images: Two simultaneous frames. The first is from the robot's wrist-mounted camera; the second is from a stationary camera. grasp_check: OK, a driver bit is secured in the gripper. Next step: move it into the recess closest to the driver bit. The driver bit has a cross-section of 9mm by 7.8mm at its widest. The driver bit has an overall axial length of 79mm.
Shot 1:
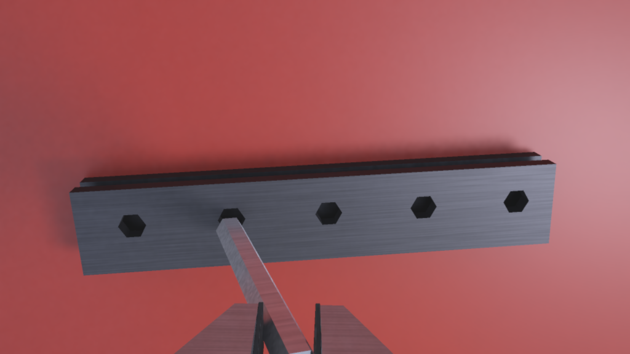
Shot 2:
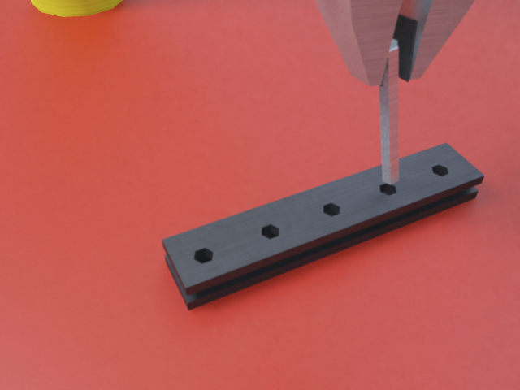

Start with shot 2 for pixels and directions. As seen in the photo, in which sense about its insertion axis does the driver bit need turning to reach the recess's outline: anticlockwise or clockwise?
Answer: anticlockwise
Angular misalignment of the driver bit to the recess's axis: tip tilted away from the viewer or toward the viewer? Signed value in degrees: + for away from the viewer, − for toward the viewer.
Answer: 10
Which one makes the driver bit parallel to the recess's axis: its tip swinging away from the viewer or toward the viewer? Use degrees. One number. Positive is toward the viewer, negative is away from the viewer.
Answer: 10
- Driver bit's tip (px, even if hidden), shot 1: [229, 228]
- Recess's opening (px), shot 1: [231, 219]
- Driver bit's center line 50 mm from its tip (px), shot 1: [265, 301]
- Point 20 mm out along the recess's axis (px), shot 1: [227, 243]
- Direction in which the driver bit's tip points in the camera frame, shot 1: [-0.32, -0.27, 0.91]
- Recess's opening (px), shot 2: [388, 189]
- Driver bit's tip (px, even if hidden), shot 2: [390, 178]
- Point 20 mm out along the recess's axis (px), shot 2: [395, 158]
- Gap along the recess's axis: 6.7 mm
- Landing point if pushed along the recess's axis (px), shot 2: [388, 188]
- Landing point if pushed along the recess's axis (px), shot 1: [230, 221]
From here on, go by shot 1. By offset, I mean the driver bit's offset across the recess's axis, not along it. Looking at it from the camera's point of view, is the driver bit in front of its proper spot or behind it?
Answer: behind
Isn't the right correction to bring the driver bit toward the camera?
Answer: Yes
